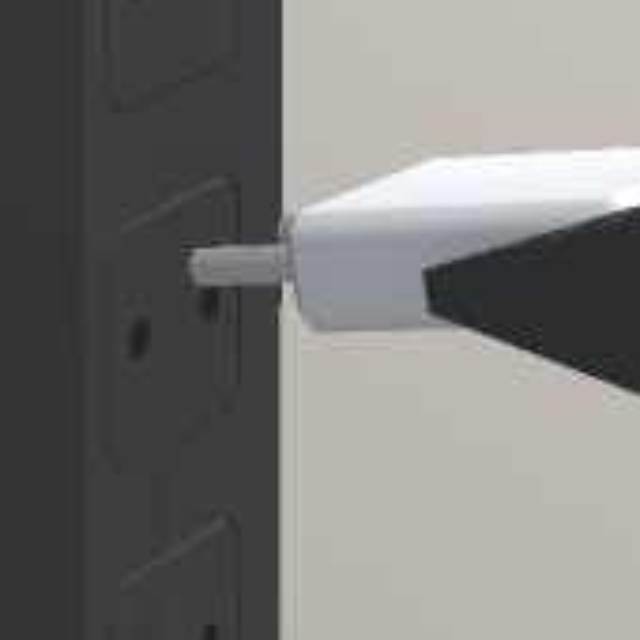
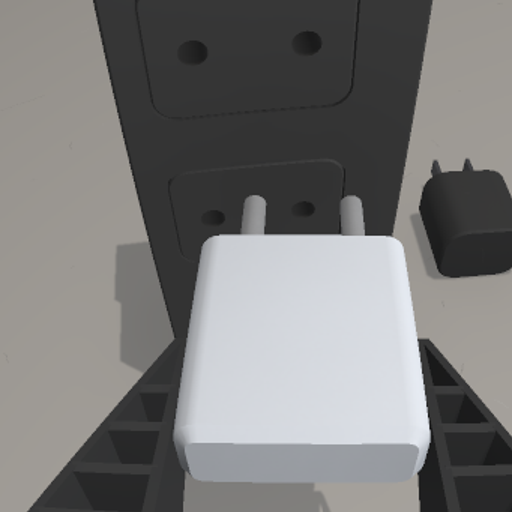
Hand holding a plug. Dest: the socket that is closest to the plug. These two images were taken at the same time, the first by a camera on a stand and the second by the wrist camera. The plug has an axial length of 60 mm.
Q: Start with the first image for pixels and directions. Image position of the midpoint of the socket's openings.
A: (175, 321)
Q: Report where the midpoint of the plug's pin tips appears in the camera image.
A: (241, 249)
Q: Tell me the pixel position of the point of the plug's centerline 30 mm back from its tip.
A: (464, 240)
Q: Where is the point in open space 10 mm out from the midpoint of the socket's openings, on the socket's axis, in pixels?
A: (254, 330)
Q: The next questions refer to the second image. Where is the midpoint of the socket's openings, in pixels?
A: (258, 214)
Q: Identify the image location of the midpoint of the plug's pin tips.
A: (303, 202)
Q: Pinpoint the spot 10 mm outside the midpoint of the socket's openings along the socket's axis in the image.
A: (262, 250)
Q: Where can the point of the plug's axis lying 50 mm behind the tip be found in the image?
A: (301, 408)
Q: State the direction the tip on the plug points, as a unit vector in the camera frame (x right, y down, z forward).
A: [0.01, -0.75, 0.66]
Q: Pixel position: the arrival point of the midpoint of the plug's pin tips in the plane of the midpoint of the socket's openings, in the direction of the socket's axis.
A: (300, 187)
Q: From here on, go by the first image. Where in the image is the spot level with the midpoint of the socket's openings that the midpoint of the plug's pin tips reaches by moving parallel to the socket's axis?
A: (207, 245)
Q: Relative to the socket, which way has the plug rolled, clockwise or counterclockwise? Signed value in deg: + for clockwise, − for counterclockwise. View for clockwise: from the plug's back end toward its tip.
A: 0
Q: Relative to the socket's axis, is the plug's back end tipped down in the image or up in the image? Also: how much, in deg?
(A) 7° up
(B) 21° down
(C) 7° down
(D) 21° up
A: A
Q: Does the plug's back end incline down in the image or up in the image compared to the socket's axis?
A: up
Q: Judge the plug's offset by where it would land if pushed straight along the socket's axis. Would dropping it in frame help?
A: Yes
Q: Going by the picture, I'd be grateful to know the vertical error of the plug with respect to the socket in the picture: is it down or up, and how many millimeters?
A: Up, 9 mm
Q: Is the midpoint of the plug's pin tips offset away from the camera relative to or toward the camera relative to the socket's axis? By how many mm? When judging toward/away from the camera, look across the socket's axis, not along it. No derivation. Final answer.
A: away, 7 mm
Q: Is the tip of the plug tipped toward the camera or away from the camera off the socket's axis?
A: away
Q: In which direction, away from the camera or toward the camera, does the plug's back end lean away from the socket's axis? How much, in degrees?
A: toward, 10°
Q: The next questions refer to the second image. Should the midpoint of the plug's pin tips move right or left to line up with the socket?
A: left
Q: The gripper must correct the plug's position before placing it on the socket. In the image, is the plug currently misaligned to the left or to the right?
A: To the right
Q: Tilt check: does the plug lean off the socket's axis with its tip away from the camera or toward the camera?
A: away
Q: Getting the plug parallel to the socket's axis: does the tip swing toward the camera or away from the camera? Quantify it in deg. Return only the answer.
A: toward, 11°
